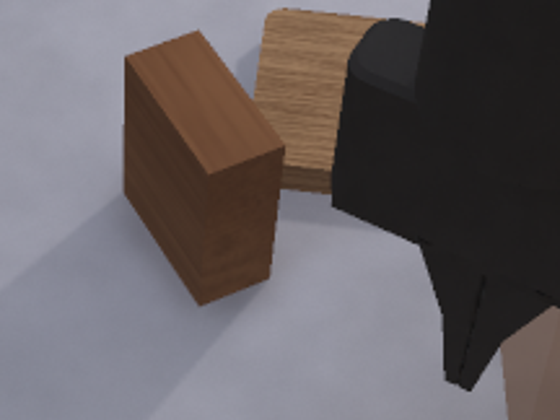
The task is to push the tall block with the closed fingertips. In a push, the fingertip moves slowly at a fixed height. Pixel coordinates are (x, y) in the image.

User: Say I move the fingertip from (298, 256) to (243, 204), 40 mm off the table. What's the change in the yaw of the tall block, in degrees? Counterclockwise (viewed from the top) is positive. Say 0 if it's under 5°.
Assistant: 0
